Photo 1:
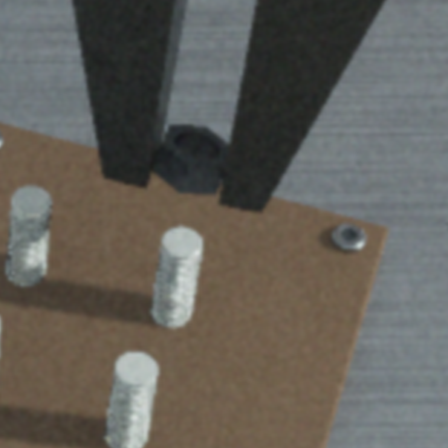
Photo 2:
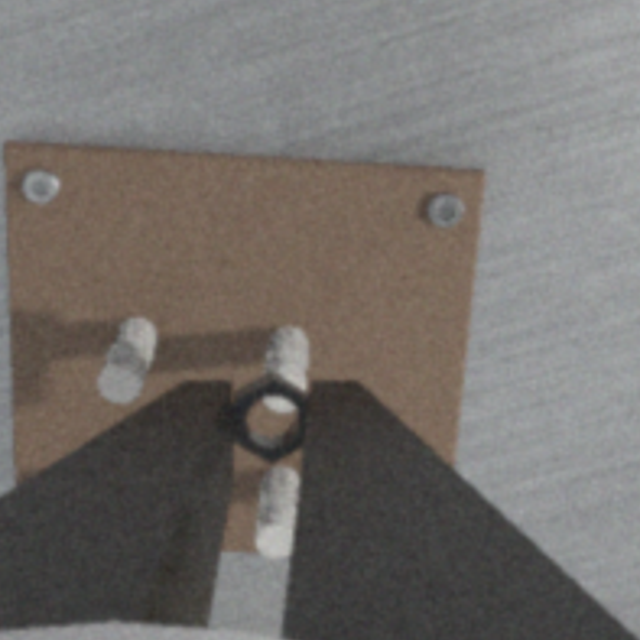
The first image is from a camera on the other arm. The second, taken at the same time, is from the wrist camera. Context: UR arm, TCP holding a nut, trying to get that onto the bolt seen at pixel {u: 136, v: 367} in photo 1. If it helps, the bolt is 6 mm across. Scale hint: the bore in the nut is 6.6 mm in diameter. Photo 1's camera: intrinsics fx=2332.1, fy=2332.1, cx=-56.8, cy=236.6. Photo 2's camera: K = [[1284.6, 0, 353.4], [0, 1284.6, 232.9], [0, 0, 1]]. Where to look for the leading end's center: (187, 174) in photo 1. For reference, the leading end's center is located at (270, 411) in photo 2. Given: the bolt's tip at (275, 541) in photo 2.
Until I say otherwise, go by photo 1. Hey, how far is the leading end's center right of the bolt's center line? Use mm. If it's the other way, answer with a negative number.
2.7

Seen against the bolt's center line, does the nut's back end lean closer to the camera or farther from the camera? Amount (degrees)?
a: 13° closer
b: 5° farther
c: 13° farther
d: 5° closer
c

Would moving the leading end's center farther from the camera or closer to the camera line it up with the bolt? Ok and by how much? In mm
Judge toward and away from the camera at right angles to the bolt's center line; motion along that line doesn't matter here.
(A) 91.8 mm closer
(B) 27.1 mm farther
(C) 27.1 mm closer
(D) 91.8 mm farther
C

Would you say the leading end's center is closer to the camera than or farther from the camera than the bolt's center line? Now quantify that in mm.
27.1 mm farther

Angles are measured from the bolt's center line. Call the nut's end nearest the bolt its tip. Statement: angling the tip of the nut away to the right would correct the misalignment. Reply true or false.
true

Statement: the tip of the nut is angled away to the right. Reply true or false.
false
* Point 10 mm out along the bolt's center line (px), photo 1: (143, 322)
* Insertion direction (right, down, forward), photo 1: [-0.03, 0.65, 0.76]
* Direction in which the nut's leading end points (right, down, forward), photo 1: [-0.22, 0.76, 0.61]
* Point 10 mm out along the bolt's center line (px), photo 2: (271, 583)
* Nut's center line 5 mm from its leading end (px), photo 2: (272, 422)
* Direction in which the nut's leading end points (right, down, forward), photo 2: [-0.14, -0.13, 0.98]
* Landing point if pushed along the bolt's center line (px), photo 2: (274, 374)
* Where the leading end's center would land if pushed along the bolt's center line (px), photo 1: (179, 224)

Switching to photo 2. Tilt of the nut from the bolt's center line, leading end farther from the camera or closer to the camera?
Farther
